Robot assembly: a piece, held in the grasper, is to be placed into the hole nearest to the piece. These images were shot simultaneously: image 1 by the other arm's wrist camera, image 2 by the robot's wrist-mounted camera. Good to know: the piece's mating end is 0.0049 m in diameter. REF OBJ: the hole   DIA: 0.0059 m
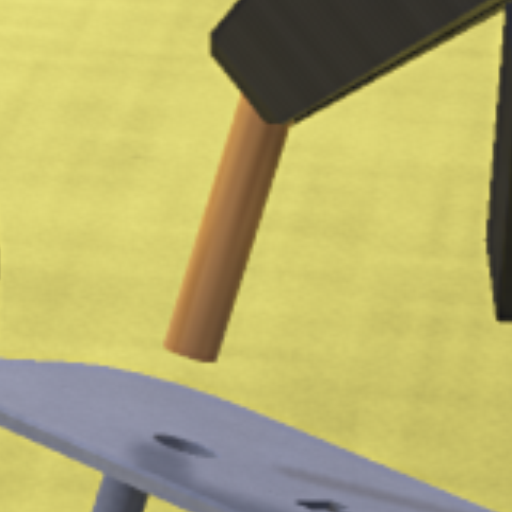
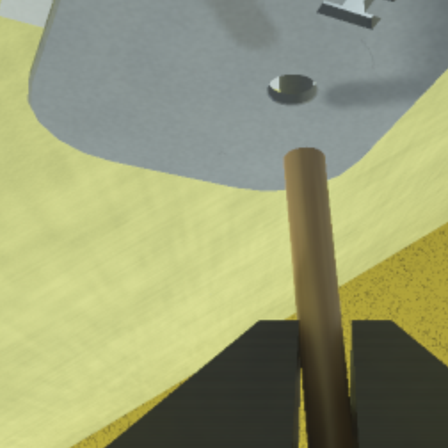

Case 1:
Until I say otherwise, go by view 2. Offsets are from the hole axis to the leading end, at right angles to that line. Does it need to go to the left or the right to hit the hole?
left

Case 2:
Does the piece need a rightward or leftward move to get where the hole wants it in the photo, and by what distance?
Leftward, 1.1 mm

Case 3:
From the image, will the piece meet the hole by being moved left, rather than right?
Yes

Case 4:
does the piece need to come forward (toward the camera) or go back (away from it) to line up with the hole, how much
forward, 2.1 mm

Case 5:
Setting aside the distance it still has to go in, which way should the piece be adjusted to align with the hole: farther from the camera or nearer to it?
Nearer

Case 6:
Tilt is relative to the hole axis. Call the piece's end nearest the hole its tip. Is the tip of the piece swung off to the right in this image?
No.
